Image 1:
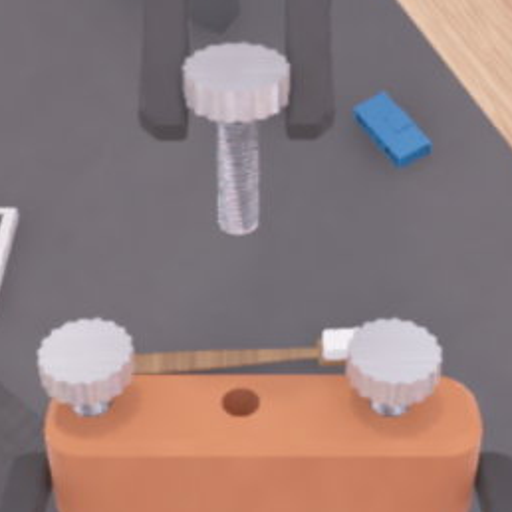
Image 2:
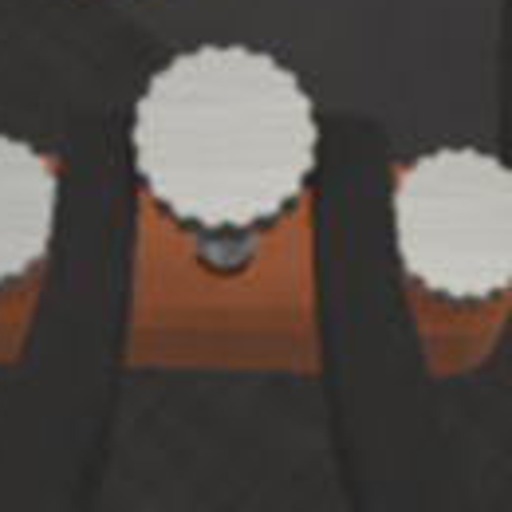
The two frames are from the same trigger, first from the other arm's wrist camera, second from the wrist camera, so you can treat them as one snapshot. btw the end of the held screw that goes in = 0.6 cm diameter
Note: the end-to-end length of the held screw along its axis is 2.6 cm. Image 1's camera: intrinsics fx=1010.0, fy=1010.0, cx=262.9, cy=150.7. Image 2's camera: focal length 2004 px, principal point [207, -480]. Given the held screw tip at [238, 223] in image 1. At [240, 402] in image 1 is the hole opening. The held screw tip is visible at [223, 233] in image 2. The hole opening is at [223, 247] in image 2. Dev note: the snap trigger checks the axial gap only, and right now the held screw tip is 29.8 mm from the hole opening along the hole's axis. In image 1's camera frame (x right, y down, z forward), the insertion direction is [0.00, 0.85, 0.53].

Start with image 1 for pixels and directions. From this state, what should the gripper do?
Shift the held screw 7 mm nearer to the camera. Then slide it straight in.
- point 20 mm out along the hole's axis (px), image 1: [239, 305]
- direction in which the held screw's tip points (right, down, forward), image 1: [0.00, 0.84, 0.53]
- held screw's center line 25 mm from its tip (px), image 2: [224, 138]
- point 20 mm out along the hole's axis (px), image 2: [224, 186]
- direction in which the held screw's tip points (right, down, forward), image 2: [0.00, 0.59, 0.81]
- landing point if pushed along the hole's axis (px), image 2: [222, 320]
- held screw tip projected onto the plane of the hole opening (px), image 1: [241, 369]
